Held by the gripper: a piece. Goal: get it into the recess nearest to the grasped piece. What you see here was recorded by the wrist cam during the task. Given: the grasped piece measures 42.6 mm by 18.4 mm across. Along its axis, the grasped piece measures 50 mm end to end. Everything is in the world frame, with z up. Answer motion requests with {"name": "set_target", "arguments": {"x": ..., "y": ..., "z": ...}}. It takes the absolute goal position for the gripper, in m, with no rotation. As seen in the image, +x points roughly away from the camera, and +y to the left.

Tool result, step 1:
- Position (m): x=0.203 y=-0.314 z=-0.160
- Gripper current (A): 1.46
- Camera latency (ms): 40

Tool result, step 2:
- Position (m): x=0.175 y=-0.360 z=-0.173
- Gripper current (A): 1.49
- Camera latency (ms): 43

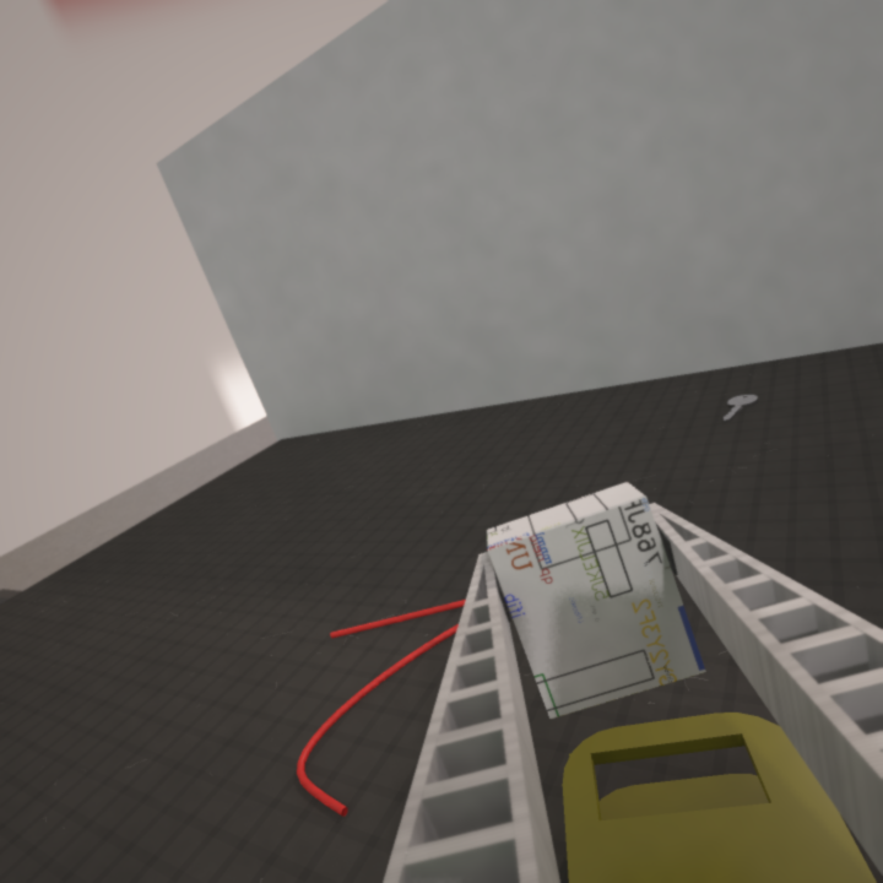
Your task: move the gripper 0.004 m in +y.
{"name": "set_target", "arguments": {"x": 0.175, "y": -0.356, "z": -0.173}}
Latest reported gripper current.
1.49 A
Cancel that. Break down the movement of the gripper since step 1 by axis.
x=-0.028 y=-0.046 z=-0.013
